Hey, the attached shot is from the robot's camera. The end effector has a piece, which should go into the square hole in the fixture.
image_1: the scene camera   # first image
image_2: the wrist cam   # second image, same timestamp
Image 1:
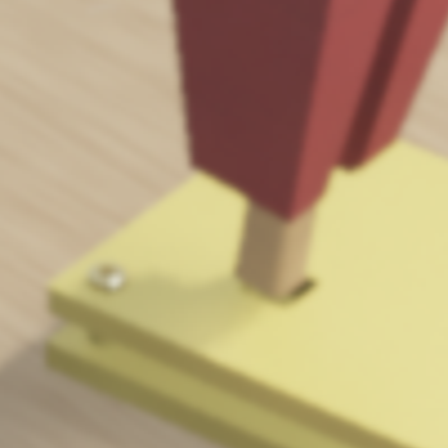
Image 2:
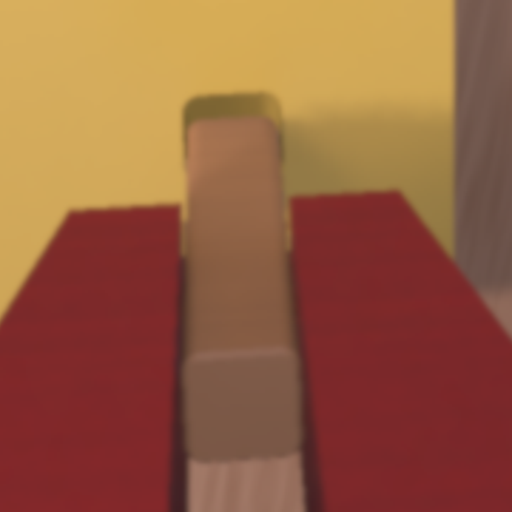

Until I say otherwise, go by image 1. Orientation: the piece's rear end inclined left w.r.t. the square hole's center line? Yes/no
No

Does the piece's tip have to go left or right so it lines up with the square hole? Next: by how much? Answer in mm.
Right, 1 mm

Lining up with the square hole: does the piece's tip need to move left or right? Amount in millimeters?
Right, 1 mm

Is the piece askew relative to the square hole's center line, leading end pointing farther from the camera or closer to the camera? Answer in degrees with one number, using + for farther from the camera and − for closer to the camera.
4.6

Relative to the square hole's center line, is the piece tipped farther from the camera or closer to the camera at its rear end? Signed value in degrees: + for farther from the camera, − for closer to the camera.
-4.6

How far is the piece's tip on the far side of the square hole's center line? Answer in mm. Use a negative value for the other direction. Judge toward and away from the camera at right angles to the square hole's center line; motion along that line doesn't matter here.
1

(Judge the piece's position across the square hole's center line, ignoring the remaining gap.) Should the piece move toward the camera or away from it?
toward

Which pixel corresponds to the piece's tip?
(269, 276)

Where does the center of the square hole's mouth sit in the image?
(278, 284)

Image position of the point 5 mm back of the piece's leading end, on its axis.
(274, 245)

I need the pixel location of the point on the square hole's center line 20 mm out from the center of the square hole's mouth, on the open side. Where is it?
(283, 152)

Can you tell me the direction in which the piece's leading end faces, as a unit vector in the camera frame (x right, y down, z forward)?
[-0.06, 0.80, 0.59]

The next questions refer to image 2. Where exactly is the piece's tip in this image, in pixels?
(233, 159)

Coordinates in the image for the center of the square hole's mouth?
(233, 137)

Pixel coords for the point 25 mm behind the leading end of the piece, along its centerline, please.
(241, 362)

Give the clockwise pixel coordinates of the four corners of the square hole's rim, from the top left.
(182, 97), (280, 92), (283, 177), (186, 183)

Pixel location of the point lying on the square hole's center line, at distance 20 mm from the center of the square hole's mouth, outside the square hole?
(239, 323)

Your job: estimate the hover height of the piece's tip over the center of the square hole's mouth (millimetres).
1 mm

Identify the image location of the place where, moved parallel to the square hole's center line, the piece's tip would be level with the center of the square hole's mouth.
(233, 154)

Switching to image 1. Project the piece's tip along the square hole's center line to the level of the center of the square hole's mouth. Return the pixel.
(269, 280)
